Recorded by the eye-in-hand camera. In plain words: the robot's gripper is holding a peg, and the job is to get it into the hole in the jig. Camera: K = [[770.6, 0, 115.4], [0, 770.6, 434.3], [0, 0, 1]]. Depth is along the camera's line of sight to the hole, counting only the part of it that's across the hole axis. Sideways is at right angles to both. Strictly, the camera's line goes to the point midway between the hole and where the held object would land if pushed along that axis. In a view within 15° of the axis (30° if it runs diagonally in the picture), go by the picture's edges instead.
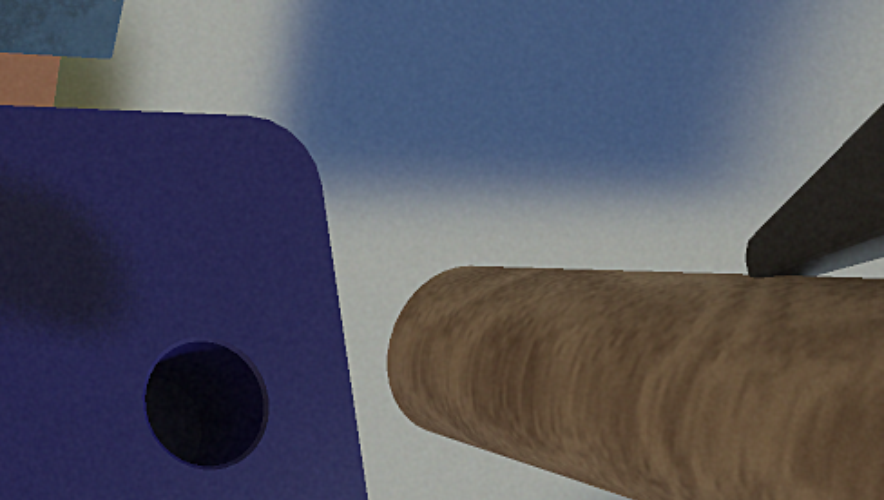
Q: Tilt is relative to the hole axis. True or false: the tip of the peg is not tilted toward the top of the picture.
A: False
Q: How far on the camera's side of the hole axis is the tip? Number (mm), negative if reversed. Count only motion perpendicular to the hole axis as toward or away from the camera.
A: -13.6
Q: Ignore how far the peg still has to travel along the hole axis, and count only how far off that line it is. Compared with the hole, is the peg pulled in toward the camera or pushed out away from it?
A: Pushed out
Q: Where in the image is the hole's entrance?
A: [207, 402]
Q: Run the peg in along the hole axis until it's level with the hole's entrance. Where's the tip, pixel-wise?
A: [303, 400]
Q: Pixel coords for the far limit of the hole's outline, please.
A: [260, 381]
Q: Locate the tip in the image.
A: [446, 349]
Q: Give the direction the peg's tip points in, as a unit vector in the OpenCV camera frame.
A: [-0.29, -0.23, 0.93]
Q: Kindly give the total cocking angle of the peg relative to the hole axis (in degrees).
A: 21°
